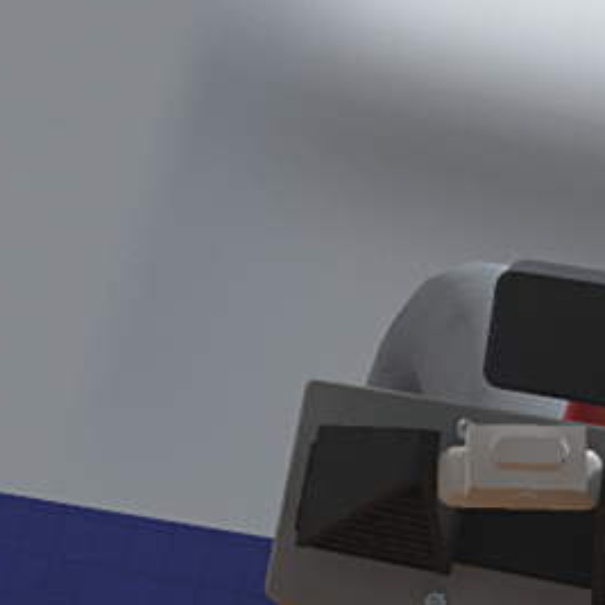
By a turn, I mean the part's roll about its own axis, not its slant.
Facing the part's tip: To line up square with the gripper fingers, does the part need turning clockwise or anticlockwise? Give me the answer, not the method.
clockwise
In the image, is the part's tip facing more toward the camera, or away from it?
toward
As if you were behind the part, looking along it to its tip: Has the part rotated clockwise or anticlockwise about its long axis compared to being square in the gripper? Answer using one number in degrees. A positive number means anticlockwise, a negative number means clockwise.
-10.4
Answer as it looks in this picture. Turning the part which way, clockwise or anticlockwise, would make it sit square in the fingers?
clockwise
